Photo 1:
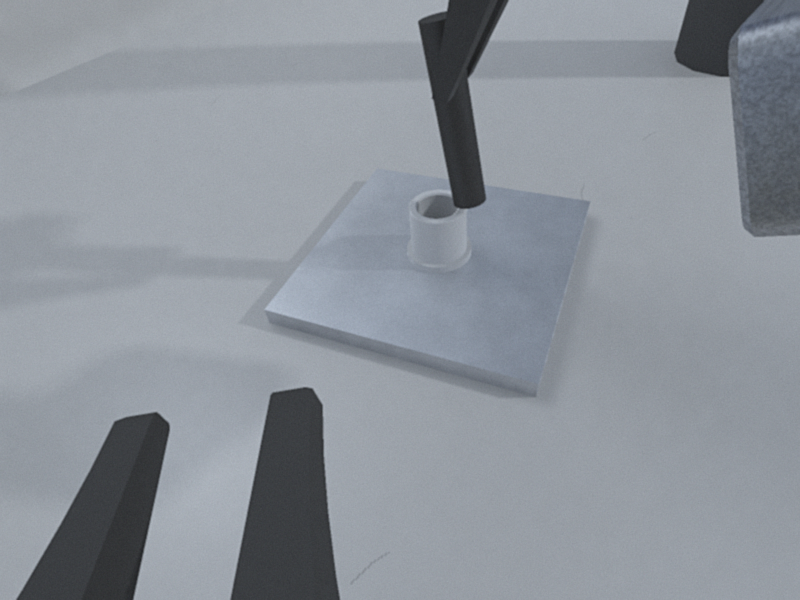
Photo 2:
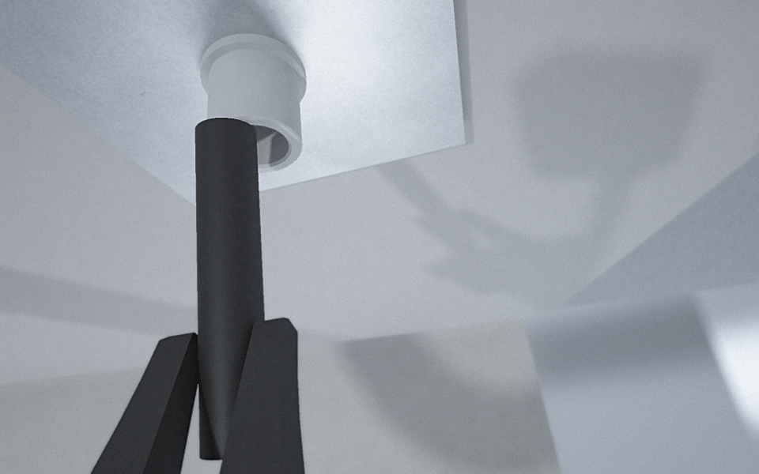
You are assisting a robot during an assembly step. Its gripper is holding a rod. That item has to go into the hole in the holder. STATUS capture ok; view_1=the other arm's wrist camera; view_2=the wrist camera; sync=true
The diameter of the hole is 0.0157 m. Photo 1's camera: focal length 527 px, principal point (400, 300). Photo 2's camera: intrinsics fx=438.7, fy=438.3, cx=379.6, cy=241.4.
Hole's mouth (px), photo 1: (437, 205)
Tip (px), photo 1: (469, 200)
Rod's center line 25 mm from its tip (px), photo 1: (458, 135)
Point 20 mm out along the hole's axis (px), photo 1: (435, 158)
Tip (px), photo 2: (226, 132)
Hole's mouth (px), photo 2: (255, 148)
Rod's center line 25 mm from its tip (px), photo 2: (229, 249)
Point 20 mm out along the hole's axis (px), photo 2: (255, 223)
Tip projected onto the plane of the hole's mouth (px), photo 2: (226, 114)
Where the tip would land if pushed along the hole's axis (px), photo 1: (469, 210)

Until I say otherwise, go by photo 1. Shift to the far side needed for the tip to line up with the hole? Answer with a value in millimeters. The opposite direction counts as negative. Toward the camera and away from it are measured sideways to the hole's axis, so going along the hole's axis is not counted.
4

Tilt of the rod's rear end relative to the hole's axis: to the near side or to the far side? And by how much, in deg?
7 degrees to the far side

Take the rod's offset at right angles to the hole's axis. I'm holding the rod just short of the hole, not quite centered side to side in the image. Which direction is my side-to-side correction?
Leftward.

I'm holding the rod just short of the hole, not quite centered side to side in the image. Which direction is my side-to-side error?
Rightward.
